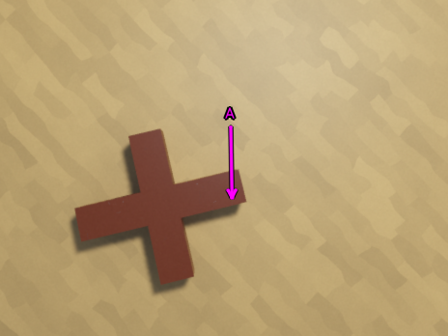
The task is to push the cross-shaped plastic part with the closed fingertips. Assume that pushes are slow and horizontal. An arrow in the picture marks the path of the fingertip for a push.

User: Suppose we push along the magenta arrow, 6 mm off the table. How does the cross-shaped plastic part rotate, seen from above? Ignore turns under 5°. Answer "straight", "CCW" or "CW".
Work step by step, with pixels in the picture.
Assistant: The push goes from (230, 126) to (232, 197).
In the picture, it goes mostly down.
The center of mass is at (162, 203).
The push's line passes right of the center of mass.
Pushing down, right of the center of mass, turns it clockwise.
Answer: CW
